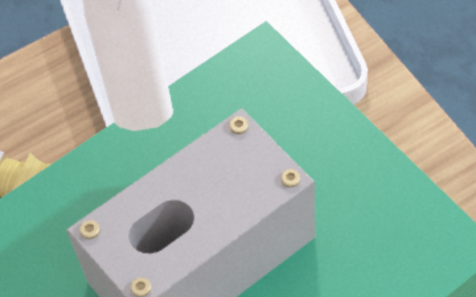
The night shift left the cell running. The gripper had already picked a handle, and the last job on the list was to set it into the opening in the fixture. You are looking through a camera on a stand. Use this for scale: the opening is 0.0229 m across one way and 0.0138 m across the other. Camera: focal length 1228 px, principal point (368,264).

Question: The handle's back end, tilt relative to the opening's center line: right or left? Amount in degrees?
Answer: 0°
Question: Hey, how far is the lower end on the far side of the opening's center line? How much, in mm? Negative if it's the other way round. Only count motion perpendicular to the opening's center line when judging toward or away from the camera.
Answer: -5
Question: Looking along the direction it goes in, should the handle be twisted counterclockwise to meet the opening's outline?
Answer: Yes.
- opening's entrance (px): (161,226)
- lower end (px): (145,122)
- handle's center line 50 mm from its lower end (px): (117,6)
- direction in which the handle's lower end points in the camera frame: [-0.03, 0.45, 0.89]
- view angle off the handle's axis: 34°
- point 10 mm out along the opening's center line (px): (157,211)
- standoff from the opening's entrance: 67 mm
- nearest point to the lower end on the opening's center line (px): (132,111)
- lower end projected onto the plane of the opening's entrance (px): (172,236)
